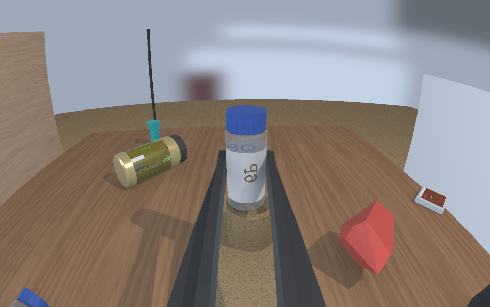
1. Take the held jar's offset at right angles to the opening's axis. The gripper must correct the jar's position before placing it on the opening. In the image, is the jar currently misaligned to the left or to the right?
To the left
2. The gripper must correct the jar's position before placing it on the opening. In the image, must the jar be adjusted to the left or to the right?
To the right
